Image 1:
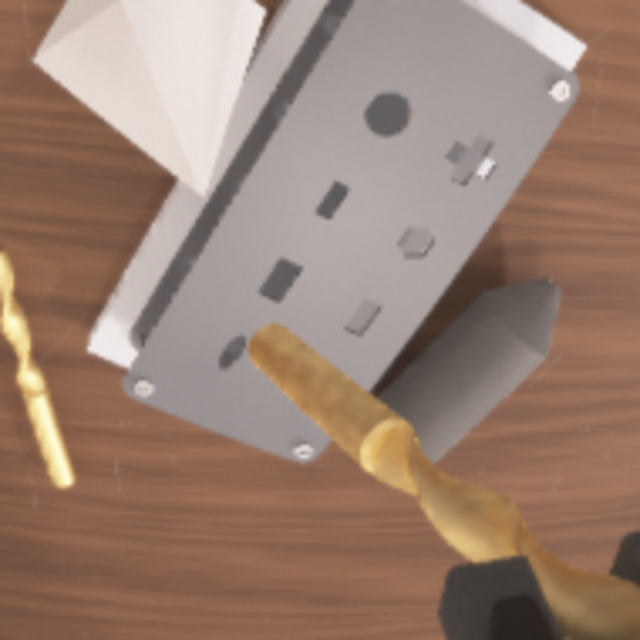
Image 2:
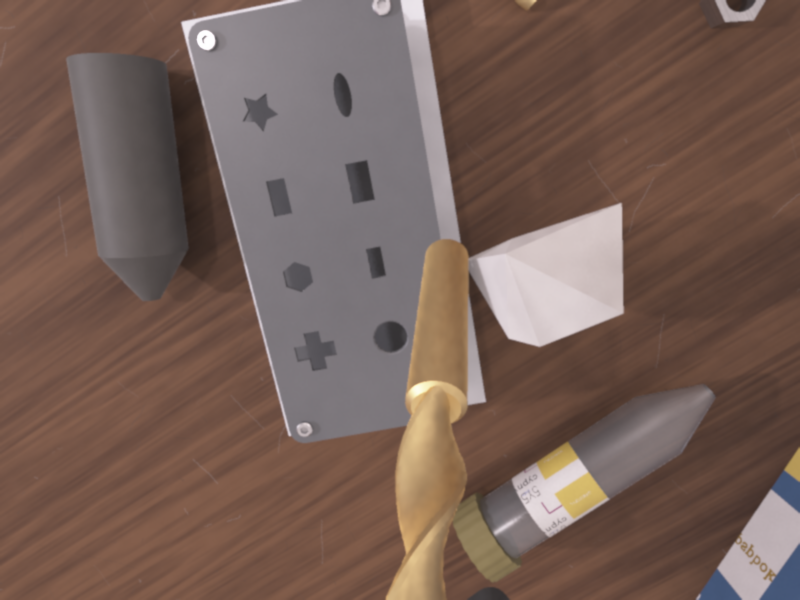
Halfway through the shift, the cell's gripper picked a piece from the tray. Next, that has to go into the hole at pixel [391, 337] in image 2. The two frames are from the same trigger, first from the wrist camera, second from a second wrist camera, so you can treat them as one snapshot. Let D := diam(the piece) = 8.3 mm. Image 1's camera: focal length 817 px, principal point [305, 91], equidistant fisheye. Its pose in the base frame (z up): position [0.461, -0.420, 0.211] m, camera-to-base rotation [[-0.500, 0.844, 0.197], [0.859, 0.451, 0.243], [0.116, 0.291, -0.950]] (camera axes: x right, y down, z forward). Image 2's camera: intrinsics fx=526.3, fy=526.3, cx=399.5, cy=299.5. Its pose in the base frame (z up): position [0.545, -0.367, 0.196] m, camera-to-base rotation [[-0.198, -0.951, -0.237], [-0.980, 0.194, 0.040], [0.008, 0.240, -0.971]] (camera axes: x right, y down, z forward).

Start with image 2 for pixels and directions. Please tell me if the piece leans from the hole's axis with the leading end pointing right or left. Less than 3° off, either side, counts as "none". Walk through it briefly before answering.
Leading end at [446, 255]
50 mm back along its center line: [431, 468]
If it were straight, that would be at [492, 332]
The difference has a component of 52.7 px left
At about 9.08 px/mm, that's 52.7 / 9.08 = 5.8 mm
Its back end leans asin(5.8 / 50) = 7° that way, so its leading end points right
Answer: Right

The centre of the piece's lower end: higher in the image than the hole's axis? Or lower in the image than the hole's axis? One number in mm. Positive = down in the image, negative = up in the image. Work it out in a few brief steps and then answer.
Leading end at [446, 255], hole at [391, 337]
Gap along the axis ≈ 61.3 mm
Pushed straight in, it lands at [428, 224]
Its miss has a component of 113.3 px up in the image
Scale that way ≈ 3.09 px/mm
Offset = 113.3 / 3.09 = 36.7 mm
Answer: -36.7

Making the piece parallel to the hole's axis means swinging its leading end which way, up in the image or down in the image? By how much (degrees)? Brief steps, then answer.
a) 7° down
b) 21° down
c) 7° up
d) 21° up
Leading end at [446, 255]
50 mm back along its center line: [431, 468]
If it were straight, that would be at [492, 332]
The difference has a component of 149.3 px down in the image
At about 8.39 px/mm, that's 149.3 / 8.39 = 17.8 mm
Its back end leans asin(17.8 / 50) = 21° that way, so its leading end points up in the image
Answer: b

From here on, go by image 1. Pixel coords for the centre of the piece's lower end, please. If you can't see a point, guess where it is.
[269, 344]

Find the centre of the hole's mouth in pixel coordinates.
[388, 114]

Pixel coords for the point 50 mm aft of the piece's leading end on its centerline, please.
[431, 483]

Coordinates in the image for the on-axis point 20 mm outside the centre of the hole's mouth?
[408, 144]

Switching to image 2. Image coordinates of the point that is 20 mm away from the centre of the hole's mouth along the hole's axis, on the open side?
[390, 359]

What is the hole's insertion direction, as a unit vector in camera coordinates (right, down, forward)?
[-0.01, -0.24, 0.97]

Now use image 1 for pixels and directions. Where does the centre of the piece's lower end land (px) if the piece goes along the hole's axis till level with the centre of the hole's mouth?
[249, 197]

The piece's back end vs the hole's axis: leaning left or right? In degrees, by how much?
Right, 22°
